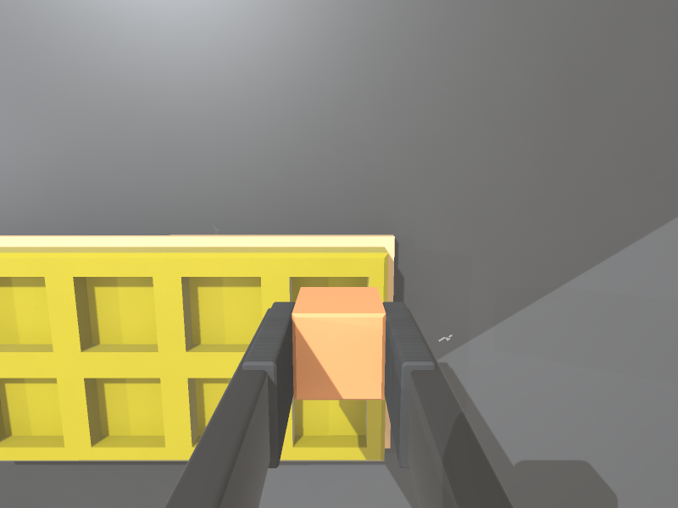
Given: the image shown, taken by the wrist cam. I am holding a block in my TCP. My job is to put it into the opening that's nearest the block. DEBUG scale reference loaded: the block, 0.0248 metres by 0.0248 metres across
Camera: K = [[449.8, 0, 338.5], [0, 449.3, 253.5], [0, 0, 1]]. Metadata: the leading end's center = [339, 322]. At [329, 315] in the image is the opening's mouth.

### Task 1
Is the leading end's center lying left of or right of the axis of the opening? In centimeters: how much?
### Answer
0.35 cm right

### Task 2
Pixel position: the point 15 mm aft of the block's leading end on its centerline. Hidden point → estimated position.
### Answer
[339, 338]

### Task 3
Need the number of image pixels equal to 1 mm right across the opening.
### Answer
2.6

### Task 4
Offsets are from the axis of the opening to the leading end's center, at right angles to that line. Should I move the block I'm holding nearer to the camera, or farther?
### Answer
I should move it farther.

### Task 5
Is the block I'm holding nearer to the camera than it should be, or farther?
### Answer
It's nearer than it should be.

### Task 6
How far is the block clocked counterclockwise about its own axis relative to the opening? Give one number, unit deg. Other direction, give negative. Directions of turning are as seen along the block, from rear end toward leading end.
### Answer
0

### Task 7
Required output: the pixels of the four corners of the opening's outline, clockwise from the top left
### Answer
[289, 276], [368, 276], [368, 352], [290, 352]

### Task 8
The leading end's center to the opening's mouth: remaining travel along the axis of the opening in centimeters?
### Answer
2.03 cm

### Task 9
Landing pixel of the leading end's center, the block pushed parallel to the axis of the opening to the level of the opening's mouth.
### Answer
[338, 304]

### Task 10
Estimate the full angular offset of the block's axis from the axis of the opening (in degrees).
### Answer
0
